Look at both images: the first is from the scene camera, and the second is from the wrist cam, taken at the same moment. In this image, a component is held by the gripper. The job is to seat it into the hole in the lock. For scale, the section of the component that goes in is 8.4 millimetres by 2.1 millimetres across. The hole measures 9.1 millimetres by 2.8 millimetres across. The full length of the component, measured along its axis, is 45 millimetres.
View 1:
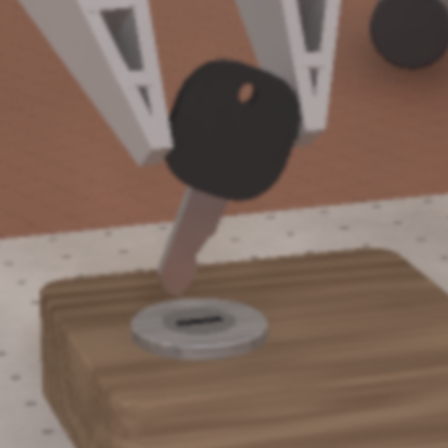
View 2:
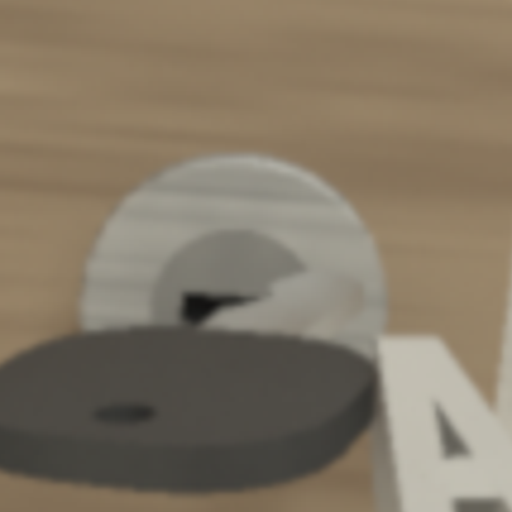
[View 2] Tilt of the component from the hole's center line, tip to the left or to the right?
right
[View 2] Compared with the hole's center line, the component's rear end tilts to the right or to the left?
left
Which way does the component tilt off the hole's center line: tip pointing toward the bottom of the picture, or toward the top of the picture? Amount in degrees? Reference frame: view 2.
up, 1.5°
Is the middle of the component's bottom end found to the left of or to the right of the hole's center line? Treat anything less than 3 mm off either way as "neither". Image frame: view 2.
right
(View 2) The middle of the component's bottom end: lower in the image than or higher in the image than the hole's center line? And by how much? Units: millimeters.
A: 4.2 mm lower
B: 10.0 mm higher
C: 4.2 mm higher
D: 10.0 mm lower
C
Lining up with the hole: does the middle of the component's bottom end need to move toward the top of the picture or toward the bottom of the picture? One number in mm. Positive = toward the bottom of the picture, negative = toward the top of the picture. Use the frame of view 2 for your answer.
4.2
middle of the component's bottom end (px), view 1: (171,293)
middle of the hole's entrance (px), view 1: (199,321)
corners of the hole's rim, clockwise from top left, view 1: (174,321), (219,316), (223,321), (178,326)
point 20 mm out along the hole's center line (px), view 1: (198,221)
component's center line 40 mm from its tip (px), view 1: (245,94)
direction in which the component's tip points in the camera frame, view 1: [-0.34, 0.94, 0.08]
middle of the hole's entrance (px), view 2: (233,311)
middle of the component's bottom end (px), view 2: (325,283)
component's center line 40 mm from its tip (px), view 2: (128,435)
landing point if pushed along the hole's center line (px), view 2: (317,262)
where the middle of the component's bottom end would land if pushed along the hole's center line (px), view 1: (172,333)
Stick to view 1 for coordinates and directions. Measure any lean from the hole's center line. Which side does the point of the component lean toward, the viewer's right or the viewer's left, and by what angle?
The viewer's left, 20.8°
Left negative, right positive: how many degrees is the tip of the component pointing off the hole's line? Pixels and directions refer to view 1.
-20.8°
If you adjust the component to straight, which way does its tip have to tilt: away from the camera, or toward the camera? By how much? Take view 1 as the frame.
Away from the camera, 10.0 degrees
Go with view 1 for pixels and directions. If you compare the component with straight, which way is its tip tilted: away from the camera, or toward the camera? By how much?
Toward the camera, 10.0 degrees
